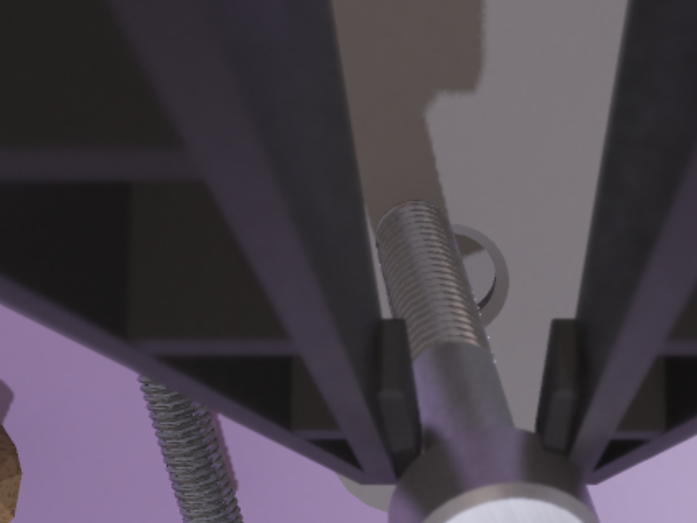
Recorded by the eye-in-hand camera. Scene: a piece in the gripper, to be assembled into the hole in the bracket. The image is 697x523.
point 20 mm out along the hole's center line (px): (447, 338)
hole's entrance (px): (450, 282)
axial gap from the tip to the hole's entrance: 2.2 mm
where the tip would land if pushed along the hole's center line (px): (414, 230)
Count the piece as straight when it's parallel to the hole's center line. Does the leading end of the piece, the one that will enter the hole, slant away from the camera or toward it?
toward
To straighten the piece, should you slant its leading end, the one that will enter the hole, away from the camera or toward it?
away
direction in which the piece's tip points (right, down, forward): [-0.15, -0.65, 0.75]
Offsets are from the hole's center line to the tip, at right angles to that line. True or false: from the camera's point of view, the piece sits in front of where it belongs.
True
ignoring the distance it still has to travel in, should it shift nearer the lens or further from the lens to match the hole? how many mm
further from the lens, 6.1 mm
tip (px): (413, 235)
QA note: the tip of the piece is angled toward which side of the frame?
Left
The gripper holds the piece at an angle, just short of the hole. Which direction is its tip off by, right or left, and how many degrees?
Left, 10 degrees
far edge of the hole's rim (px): (446, 325)
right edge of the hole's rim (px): (495, 286)
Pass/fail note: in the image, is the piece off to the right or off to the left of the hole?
Off to the left
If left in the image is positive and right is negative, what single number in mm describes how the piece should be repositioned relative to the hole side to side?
-5.2 mm
